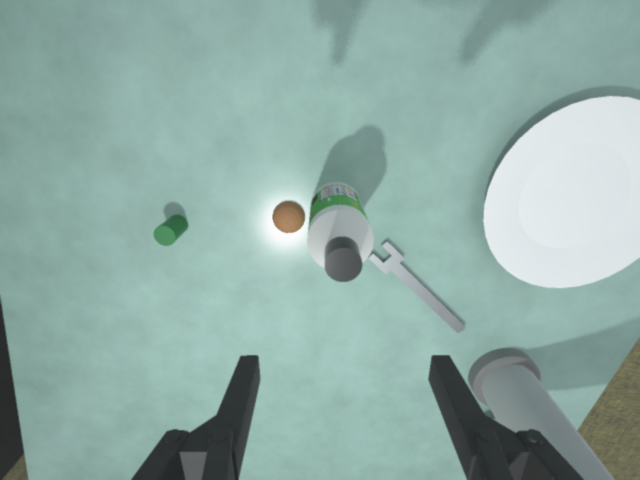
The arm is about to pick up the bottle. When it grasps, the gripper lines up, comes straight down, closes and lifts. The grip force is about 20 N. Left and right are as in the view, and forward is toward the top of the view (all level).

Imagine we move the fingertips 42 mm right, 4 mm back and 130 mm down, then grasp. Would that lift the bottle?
No
